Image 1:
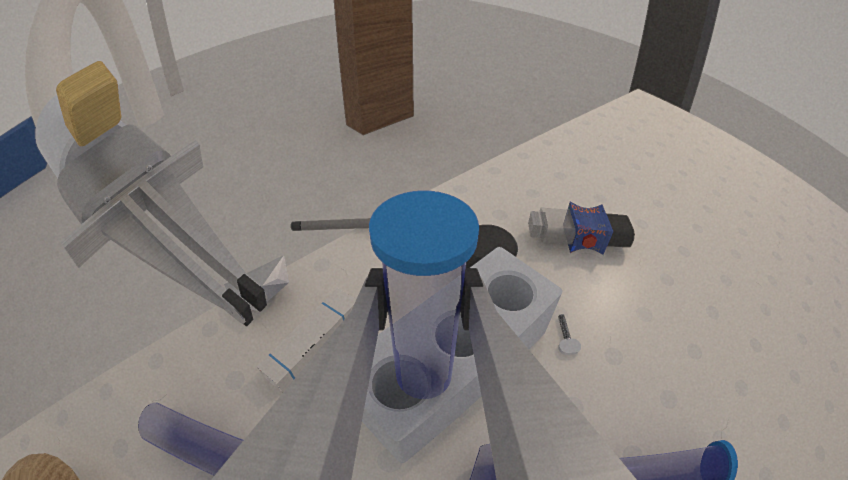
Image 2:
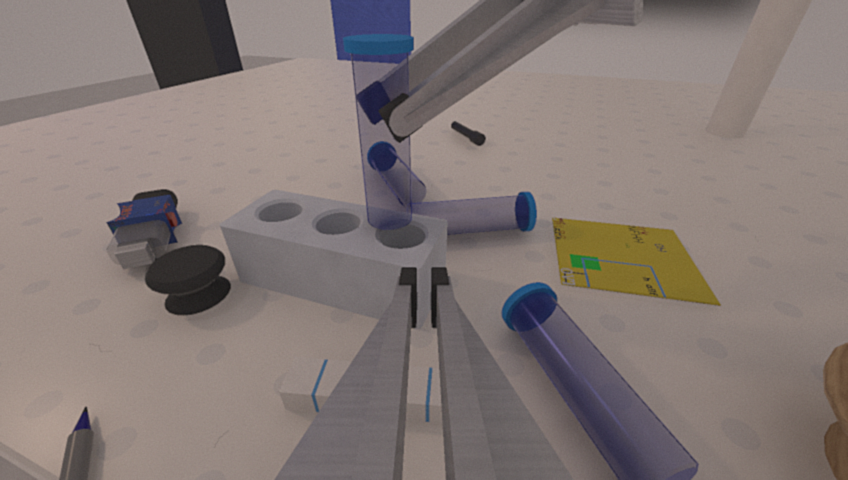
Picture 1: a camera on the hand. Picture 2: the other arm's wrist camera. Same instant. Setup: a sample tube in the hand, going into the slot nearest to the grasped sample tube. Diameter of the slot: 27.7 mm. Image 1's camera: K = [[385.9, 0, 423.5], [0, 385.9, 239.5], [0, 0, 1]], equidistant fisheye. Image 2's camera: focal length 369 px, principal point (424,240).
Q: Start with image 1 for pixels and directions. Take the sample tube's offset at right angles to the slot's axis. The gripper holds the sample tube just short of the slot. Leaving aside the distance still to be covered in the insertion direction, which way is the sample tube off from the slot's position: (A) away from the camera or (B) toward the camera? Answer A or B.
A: A
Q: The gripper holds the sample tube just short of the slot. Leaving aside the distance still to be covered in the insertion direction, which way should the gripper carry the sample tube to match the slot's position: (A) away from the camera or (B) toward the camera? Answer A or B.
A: B
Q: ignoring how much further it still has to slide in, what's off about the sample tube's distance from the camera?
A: it's too far
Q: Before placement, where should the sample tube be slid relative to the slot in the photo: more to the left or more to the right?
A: It should be slid more to the left.
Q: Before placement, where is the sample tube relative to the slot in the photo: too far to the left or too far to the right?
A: It's too far to the right.
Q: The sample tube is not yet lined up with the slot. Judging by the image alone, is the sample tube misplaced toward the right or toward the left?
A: Toward the right
